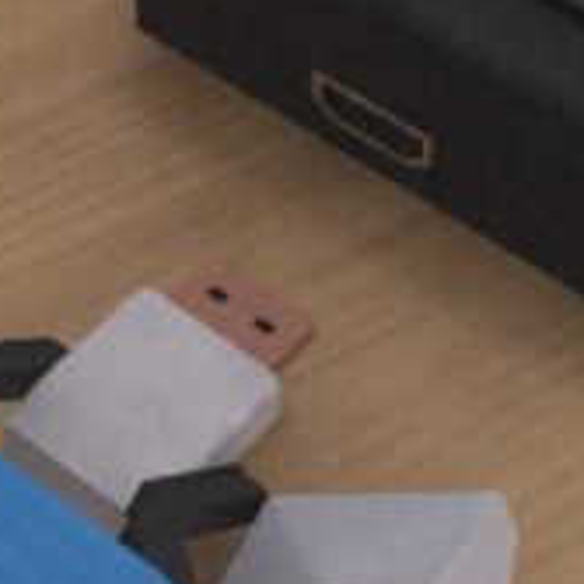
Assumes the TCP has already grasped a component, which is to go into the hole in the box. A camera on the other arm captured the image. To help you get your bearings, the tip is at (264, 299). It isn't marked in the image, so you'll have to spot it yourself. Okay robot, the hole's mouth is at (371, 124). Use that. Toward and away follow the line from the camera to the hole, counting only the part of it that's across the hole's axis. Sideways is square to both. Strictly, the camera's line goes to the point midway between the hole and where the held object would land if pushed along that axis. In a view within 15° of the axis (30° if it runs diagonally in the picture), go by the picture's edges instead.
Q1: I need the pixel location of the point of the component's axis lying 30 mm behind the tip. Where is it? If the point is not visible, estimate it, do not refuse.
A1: (74, 480)
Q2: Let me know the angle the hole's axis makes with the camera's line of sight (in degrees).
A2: 58 degrees
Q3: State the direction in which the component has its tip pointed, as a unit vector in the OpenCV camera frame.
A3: [0.59, -0.55, 0.59]
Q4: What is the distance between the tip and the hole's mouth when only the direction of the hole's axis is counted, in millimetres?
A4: 26.2 mm
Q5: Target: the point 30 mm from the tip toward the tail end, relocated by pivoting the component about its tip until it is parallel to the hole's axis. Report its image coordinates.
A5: (75, 493)
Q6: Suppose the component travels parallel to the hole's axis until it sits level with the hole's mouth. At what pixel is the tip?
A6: (411, 148)
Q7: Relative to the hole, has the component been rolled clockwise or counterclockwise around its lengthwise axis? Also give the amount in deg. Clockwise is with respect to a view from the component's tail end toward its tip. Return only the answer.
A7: clockwise, 3 degrees
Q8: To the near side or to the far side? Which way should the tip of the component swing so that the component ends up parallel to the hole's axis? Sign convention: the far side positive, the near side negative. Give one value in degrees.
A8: -4
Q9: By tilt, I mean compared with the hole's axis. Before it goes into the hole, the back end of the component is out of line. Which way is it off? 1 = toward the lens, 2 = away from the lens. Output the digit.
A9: 1
